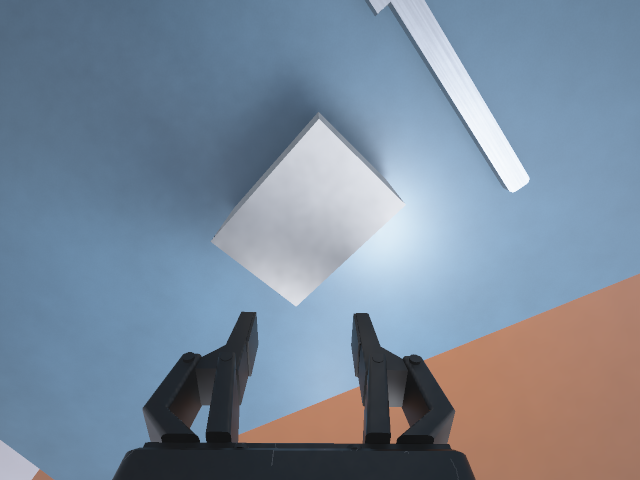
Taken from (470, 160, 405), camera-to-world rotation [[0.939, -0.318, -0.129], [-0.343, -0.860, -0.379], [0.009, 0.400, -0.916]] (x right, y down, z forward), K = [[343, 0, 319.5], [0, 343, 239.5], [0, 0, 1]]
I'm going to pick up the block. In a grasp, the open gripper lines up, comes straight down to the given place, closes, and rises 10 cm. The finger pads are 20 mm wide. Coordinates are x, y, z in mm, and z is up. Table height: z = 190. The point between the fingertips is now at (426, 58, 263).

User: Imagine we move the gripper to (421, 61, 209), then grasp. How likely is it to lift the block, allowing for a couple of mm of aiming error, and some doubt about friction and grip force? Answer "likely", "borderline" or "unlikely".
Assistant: unlikely

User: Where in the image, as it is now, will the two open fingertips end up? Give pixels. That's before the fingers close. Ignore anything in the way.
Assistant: (262, 274) and (336, 275)

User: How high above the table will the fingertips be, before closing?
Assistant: 19 mm
